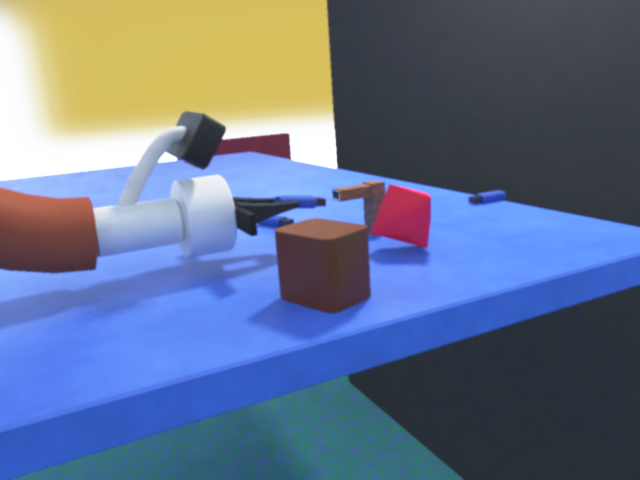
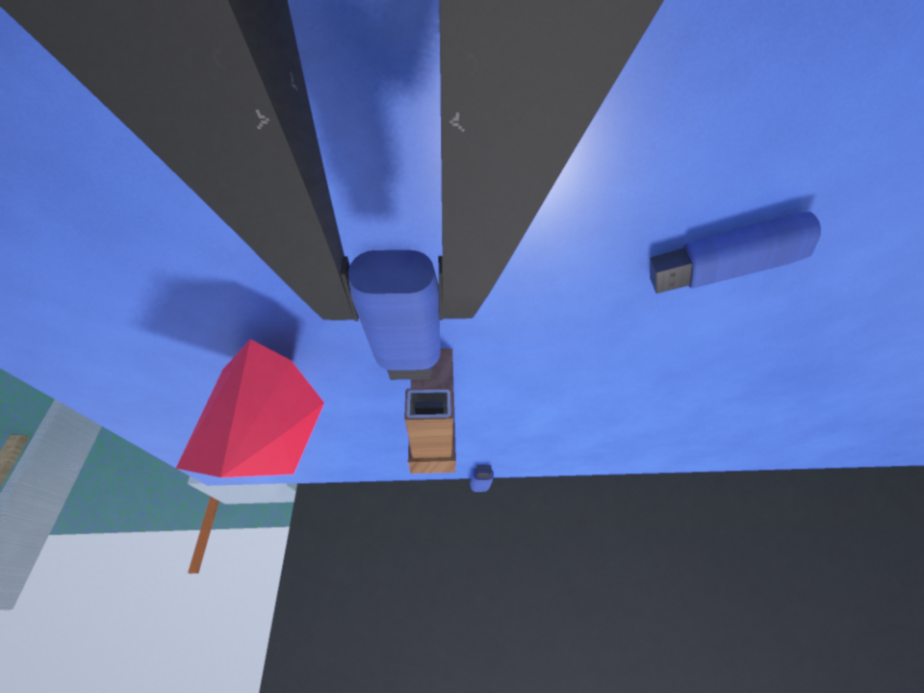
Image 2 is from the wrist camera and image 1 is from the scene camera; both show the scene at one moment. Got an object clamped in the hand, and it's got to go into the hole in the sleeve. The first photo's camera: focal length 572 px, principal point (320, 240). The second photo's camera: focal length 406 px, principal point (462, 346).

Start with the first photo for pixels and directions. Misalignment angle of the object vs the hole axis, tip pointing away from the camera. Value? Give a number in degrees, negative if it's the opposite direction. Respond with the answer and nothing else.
2
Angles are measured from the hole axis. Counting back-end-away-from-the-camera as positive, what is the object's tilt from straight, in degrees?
-2 degrees
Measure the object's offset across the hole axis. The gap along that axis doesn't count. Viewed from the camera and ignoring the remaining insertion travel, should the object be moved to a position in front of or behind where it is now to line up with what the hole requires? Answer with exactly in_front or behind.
behind
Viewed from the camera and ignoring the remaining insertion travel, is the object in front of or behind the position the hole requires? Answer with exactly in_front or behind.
in_front
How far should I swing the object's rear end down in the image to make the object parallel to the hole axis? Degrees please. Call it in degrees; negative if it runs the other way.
8
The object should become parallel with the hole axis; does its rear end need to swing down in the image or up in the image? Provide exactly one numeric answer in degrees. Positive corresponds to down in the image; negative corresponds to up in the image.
8
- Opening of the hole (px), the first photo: (335, 195)
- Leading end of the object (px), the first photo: (323, 201)
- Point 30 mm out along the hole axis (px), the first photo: (308, 199)
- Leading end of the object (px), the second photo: (410, 368)
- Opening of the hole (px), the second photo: (428, 403)
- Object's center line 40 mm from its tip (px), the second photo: (396, 294)
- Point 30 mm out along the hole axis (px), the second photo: (425, 354)
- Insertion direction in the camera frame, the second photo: [-0.03, 0.56, 0.83]
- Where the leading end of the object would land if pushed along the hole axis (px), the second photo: (414, 394)
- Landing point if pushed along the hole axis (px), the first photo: (338, 199)
